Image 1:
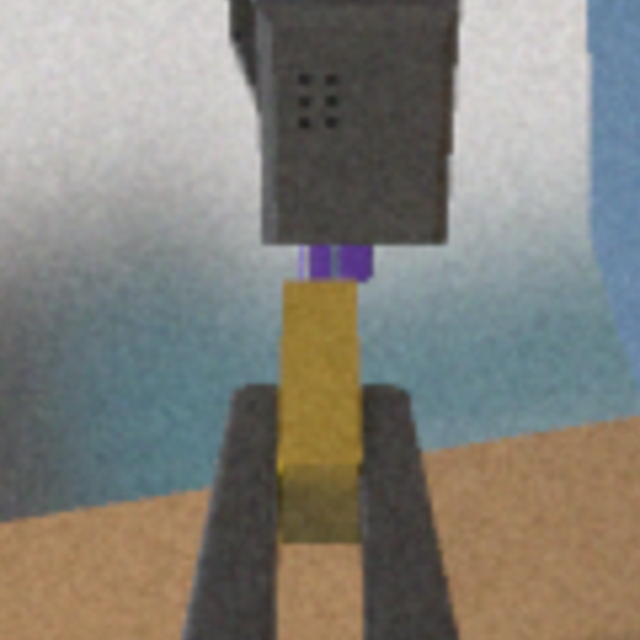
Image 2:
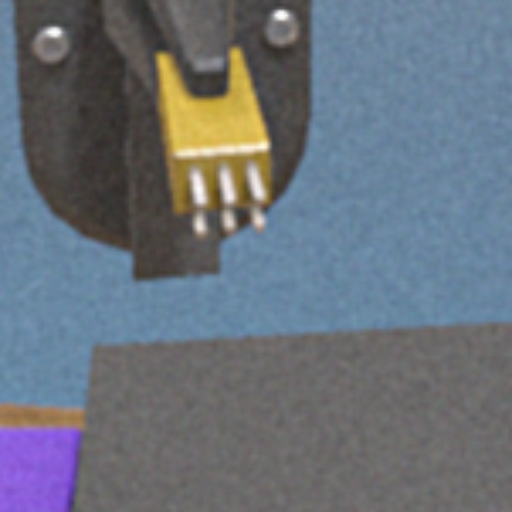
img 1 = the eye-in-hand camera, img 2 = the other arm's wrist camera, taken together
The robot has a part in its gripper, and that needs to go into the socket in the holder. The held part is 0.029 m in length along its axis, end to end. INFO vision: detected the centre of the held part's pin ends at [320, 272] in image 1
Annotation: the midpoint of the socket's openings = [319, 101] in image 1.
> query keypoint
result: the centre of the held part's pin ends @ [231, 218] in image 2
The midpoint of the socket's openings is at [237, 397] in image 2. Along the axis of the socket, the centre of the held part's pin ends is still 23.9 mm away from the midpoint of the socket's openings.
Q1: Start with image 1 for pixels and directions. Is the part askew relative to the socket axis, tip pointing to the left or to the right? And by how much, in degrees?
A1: 0 degrees

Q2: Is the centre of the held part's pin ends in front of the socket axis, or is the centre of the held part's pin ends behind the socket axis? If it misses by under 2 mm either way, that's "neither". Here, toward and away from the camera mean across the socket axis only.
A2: neither

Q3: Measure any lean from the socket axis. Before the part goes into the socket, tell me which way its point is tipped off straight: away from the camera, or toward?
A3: Away
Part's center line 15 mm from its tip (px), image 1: [320, 383]
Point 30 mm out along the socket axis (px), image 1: [319, 318]
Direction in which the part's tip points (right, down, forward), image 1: [0.00, -0.65, 0.76]
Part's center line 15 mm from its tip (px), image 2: [213, 138]
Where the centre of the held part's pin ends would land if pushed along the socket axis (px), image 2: [240, 397]
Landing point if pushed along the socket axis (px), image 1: [320, 103]

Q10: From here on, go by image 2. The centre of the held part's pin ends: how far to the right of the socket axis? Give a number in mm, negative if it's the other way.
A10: 0.2

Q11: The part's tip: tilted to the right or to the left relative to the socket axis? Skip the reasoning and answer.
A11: Right

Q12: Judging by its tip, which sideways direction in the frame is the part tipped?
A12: Right
